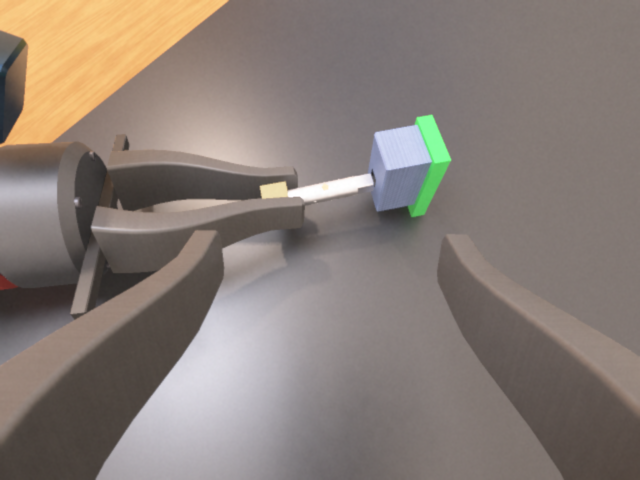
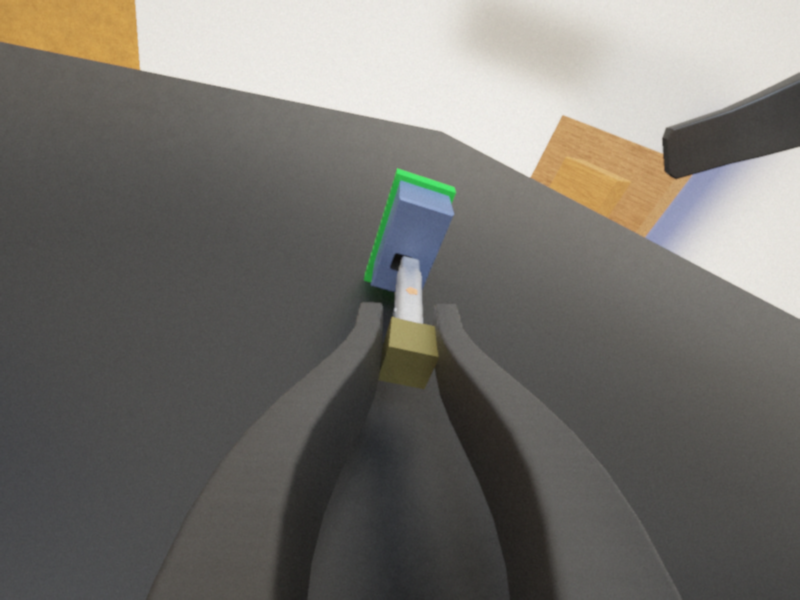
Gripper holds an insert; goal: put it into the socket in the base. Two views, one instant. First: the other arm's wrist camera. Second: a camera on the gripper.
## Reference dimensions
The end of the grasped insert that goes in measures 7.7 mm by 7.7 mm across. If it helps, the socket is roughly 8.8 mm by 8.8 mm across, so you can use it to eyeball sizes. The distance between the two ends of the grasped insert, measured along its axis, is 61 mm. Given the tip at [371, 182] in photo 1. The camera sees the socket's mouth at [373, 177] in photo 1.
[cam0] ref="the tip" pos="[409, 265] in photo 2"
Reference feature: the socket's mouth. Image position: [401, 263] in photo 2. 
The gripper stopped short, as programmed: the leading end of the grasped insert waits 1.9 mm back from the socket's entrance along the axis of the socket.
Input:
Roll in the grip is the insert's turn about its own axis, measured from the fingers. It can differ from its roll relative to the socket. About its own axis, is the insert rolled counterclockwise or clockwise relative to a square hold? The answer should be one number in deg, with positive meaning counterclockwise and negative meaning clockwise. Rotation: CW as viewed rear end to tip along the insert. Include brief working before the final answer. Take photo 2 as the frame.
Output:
Across its tip, its midline runs from [400, 263] to [417, 267]
Square in the fingers, that would run from [400, 264] to [417, 265]
So it's rolled about 15° clockwise
So: -15
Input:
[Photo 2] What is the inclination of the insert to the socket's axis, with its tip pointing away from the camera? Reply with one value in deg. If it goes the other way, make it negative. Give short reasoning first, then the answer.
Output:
Tip at [409, 265]
50 mm back along its center line: [407, 343]
If it were straight, that would be at [409, 338]
The difference has a component of 4.5 px away from the camera
At about 2.32 px/mm, that's 4.5 / 2.32 = 1.9 mm
Its rear end leans asin(1.9 / 50) = 2° that way, so its tip points toward the camera
So: -2
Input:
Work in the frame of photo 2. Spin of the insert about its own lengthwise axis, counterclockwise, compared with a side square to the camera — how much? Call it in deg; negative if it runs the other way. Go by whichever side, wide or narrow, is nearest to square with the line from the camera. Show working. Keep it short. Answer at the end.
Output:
Across its tip, its midline runs from [400, 263] to [417, 267]
Square to the camera, that would run from [400, 265] to [417, 265]
So it's rolled about 15° clockwise
So: -15
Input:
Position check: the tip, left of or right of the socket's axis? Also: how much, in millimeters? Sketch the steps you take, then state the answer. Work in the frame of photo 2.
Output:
Tip at [409, 265], socket at [401, 263]
Gap along the axis ≈ 1.9 mm
Pushed straight in, it lands at [409, 263]
Its miss has a component of 7.7 px right
Scale that way ≈ 2.24 px/mm
Offset = 7.7 / 2.24 = 3.4 mm
So: right, 3.4 mm
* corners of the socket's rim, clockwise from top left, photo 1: [372, 167], [376, 180], [374, 188], [370, 175]
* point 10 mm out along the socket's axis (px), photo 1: [356, 181]
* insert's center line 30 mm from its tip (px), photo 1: [319, 193]
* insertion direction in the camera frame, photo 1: [0.98, -0.19, 0.08]
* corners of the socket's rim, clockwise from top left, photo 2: [394, 252], [413, 257], [407, 274], [389, 268]
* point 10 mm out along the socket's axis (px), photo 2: [401, 274]
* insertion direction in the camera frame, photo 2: [0.02, -0.56, 0.83]
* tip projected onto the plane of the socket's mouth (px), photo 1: [375, 181]
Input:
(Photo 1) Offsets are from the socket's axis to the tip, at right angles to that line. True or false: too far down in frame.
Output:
True
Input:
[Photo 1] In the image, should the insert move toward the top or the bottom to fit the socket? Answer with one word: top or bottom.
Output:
top
